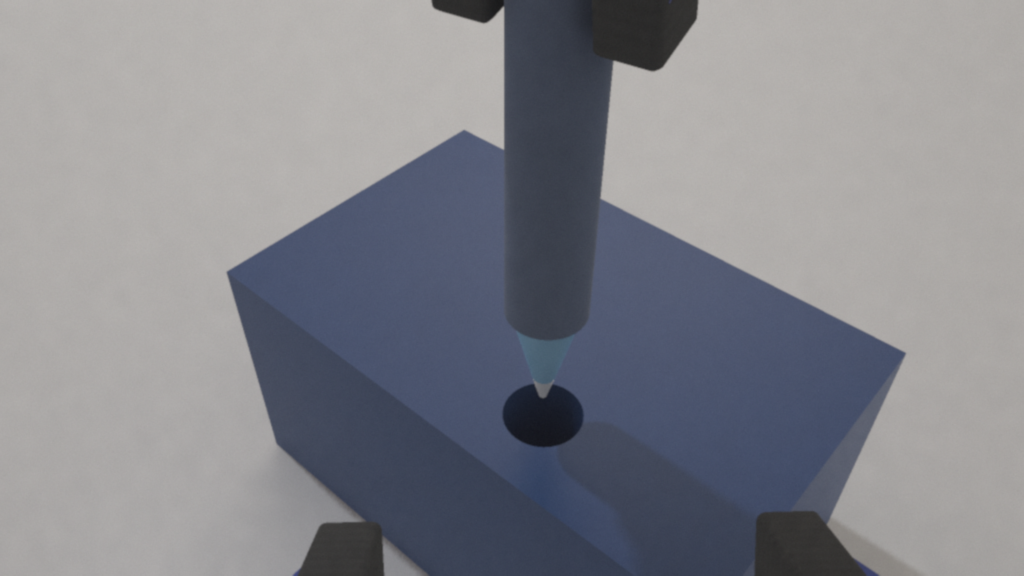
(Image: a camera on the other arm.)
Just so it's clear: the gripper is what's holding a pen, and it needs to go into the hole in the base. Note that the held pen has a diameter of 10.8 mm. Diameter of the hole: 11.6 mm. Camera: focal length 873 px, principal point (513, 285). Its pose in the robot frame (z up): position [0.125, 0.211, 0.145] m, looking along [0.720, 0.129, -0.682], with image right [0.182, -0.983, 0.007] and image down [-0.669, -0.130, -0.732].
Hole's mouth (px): (543, 414)
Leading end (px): (542, 394)
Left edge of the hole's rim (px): (502, 411)
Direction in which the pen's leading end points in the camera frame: [-0.01, 0.73, 0.68]
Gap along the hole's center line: 4.3 mm
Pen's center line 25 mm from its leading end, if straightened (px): (549, 259)
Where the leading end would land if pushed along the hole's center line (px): (541, 414)

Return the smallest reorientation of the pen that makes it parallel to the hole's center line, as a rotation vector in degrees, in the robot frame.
[0, 0, 0]

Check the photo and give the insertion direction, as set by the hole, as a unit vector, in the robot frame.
[0.00, 0.00, -1.00]

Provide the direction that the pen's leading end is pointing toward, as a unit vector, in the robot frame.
[0.00, 0.00, -1.00]

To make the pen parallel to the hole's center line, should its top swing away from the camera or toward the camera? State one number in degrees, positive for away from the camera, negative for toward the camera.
0

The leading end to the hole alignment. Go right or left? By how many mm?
0.2 mm right
